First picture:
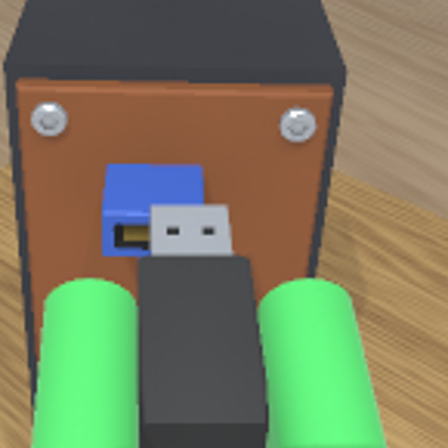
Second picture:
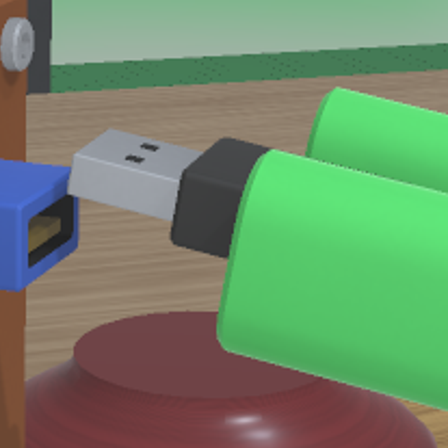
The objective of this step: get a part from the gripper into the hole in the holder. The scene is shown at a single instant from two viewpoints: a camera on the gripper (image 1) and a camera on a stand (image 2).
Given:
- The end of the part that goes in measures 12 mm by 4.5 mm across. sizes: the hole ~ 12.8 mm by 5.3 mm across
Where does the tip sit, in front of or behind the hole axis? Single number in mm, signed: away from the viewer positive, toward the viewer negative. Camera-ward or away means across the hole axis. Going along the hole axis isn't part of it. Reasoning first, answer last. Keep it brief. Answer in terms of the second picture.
The second picture: tip at (87, 160), hole at (51, 228)
The first picture: tip at (188, 214), hole at (152, 237)
Let g be the gap along the axis, d the offset away from the second picture's camera, and s the offset downward in the second picture
s ≈ -7.5 mm
In the second picture it looks 2.9 mm out along the axis: 0.94 g + 0.35 d + 0.01 s = 2.9
In the first picture it looks 5.5 mm across the axis (right is positive): 0.96 d - 0.28 s = 5.5
Solving: g = 1.8 mm, d = 3.5 mm
Answer: 3.5
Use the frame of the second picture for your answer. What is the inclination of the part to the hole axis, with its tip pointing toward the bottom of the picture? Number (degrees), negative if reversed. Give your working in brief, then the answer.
Tip at (87, 160)
10 mm back along its center line: (177, 183)
If it were straight, that would be at (177, 169)
The difference has a component of 13.4 px toward the bottom of the picture
At about 9.62 px/mm, that's 13.4 / 9.62 = 1.4 mm
Its rear end leans asin(1.4 / 10) = 8° that way, so its tip points toward the top of the picture
Answer: -8
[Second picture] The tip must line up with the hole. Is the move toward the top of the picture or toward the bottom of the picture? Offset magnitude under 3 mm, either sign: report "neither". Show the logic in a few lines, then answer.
Tip at (87, 160), hole at (51, 228)
Gap along the axis ≈ 1.9 mm
Pushed straight in, it lands at (71, 158)
Its miss has a component of 72.1 px toward the top of the picture
Scale that way ≈ 9.57 px/mm
Offset = 72.1 / 9.57 = 7.5 mm
Answer: Down
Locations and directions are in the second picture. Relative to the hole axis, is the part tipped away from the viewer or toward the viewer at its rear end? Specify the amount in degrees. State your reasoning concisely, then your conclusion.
If it were straight, the part would be seen about 70° from end-on
It's seen about 75° from end-on
Its rear end leans 75 - 70 = 5° away from the viewer, so its tip points toward the viewer
Answer: 5 degrees away
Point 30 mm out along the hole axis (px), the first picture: (148, 376)
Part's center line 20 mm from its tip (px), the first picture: (195, 316)
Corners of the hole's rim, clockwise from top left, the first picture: (113, 223), (192, 225), (191, 250), (113, 248)
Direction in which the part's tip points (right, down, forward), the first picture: [0.00, -0.66, 0.75]
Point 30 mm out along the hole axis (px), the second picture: (330, 261)
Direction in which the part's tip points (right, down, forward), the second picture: [-0.95, -0.25, 0.19]
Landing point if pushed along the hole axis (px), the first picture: (188, 207)
